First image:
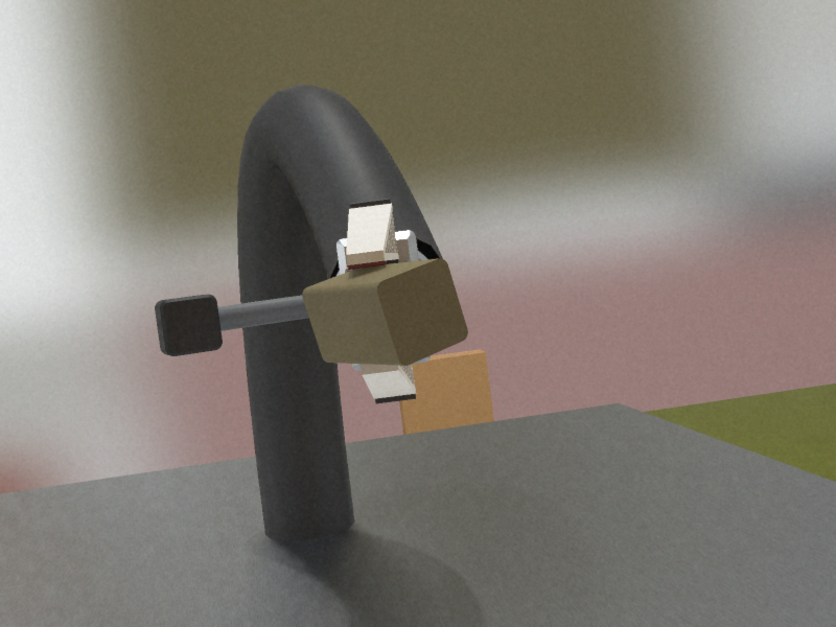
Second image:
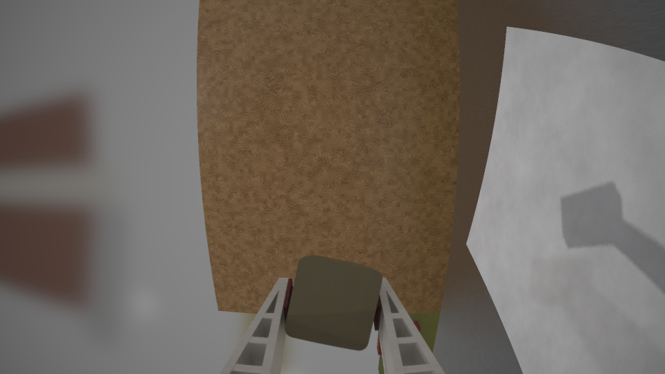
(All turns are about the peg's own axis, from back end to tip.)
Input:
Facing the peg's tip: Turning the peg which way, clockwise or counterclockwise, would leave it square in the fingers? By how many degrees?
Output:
clockwise, 11.8°
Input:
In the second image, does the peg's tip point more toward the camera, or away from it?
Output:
away
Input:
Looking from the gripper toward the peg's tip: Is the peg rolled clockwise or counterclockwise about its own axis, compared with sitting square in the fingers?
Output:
clockwise
